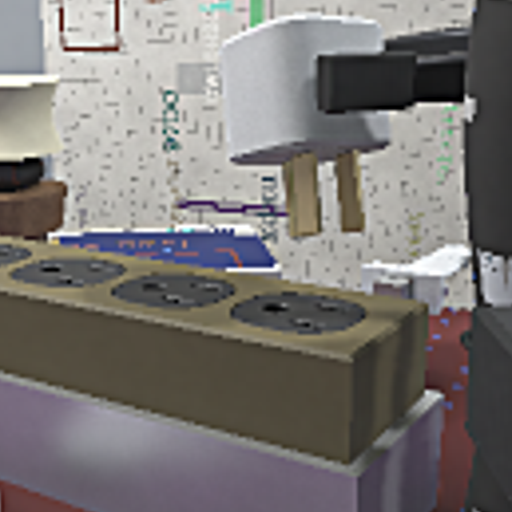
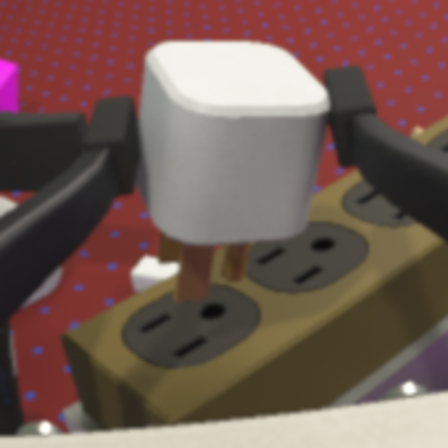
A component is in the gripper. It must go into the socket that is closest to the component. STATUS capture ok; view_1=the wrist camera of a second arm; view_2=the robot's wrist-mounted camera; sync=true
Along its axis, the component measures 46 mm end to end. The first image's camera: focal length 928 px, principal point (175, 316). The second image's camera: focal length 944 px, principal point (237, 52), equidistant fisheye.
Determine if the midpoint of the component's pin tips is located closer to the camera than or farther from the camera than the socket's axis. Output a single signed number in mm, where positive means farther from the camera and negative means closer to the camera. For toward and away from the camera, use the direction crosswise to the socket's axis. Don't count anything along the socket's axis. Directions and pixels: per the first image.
7.8
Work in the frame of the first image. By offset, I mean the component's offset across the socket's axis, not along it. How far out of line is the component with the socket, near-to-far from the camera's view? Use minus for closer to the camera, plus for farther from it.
+7.8 mm
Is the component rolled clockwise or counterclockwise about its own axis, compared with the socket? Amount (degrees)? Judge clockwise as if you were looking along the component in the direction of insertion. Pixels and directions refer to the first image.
Clockwise, 21°
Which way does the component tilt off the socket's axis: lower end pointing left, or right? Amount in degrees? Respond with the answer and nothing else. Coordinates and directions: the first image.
Right, 6°
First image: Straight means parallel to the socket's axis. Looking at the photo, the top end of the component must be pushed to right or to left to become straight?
right
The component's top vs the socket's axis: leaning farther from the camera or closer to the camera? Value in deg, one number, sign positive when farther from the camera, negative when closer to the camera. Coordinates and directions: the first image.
15
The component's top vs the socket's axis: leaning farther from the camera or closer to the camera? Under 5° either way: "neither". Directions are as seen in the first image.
Farther
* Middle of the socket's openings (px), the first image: (298, 311)
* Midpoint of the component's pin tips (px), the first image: (316, 236)
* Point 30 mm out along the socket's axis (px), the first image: (299, 179)
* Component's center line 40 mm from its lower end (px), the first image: (301, 58)
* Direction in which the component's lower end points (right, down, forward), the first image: [0.09, 0.99, 0.05]
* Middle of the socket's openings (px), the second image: (190, 323)
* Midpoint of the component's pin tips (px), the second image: (205, 279)
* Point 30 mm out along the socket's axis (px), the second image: (167, 204)
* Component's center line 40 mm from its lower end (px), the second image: (234, 99)
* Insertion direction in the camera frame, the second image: [0.14, 0.93, 0.35]
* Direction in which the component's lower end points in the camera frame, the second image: [-0.15, 0.92, 0.35]
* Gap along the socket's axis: 15.6 mm
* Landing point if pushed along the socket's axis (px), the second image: (216, 339)
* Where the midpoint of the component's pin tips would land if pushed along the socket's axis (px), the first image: (315, 301)
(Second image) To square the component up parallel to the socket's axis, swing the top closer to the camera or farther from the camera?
Farther
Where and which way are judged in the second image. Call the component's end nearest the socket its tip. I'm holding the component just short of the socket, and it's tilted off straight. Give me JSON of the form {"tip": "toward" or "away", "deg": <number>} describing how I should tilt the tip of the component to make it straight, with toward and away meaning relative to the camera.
{"tip": "toward", "deg": 3}
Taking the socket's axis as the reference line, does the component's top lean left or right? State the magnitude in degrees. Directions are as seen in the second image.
Right, 16°
